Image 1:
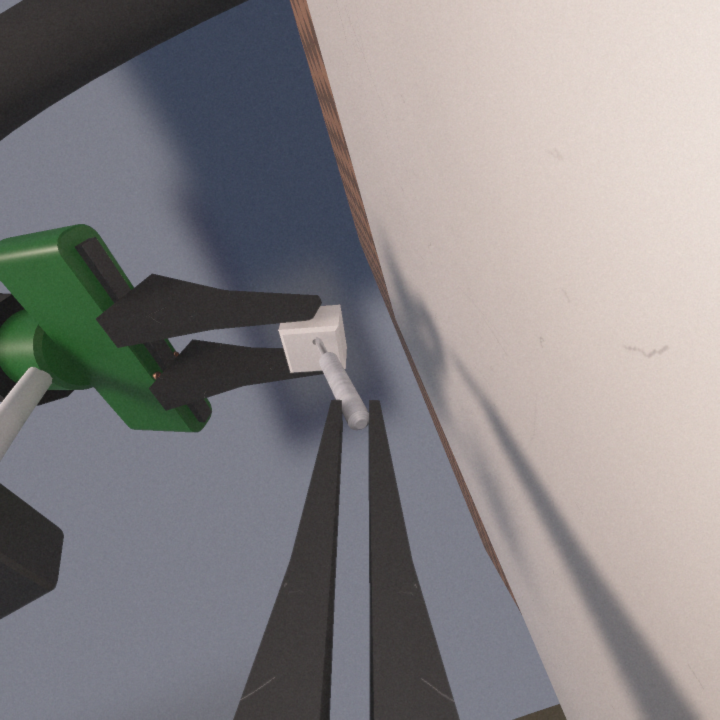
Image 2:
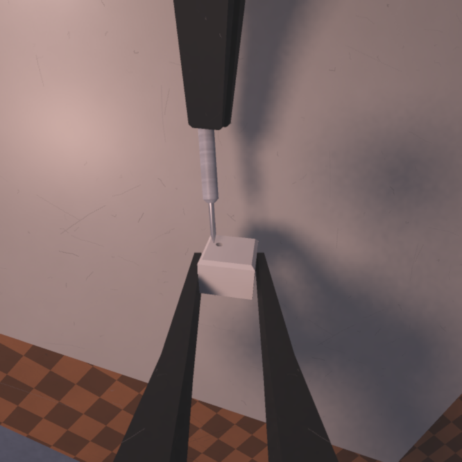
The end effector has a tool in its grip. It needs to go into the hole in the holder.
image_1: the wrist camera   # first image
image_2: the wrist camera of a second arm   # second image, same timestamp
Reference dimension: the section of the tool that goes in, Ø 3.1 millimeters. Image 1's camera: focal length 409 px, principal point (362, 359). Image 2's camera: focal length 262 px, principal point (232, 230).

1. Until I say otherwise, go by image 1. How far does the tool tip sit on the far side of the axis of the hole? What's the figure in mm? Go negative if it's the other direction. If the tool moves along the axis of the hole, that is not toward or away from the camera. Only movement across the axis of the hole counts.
-3.1
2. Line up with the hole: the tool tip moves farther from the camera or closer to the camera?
farther
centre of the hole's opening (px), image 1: (316, 342)
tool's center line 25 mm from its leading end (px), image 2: (210, 194)
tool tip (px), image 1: (316, 337)
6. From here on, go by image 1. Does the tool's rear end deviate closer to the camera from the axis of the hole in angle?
yes
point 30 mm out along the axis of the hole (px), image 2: (220, 189)
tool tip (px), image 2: (213, 243)
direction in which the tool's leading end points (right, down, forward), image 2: [0.06, 0.99, 0.13]
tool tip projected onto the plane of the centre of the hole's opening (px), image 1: (316, 336)
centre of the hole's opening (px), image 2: (219, 244)
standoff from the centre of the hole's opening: 0.2 mm
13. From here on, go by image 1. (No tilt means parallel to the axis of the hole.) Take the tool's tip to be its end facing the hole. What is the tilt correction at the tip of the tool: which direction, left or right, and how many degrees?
Right, 16°
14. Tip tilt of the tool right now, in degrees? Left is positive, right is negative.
+16°
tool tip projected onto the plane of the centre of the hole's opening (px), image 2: (213, 243)
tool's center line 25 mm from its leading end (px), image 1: (329, 363)
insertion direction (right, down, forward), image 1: [0.00, -0.65, 0.76]
